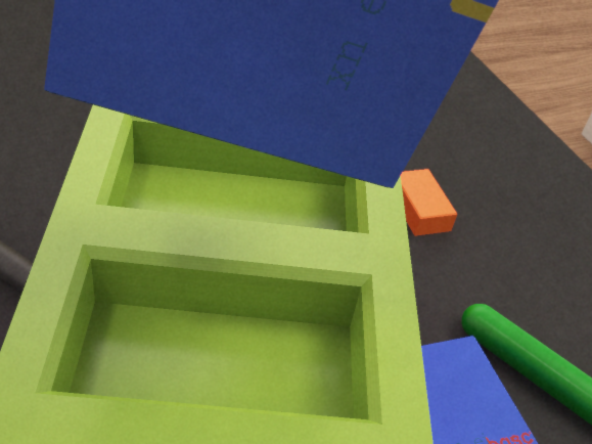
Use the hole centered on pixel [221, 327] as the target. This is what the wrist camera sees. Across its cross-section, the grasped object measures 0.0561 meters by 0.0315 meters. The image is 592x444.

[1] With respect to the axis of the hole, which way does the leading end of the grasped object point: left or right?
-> Left
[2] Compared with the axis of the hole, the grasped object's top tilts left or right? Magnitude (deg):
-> Right, 11.5°
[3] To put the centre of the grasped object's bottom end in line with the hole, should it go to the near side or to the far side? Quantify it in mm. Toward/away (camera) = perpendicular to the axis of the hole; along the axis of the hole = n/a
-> Near side, 17.6 mm
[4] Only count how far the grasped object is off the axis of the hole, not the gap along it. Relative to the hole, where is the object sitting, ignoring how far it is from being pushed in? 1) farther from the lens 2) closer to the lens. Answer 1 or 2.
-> 1
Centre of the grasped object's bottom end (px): (234, 90)
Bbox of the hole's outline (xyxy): [49, 252, 370, 413]
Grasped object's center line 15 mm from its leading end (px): (259, 12)
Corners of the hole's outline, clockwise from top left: (90, 252), (363, 280), (370, 413), (49, 384)
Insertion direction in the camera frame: [-0.12, 0.70, 0.70]
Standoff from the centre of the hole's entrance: 42.8 mm
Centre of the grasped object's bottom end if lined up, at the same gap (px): (236, 154)
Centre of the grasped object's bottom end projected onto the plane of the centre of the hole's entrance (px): (220, 261)
